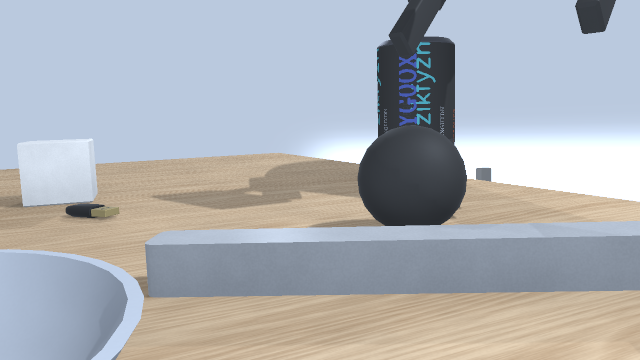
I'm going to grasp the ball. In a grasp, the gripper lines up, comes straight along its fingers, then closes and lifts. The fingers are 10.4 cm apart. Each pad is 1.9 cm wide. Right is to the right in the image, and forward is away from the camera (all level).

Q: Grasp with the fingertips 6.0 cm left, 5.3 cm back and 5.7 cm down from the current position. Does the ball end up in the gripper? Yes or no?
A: No
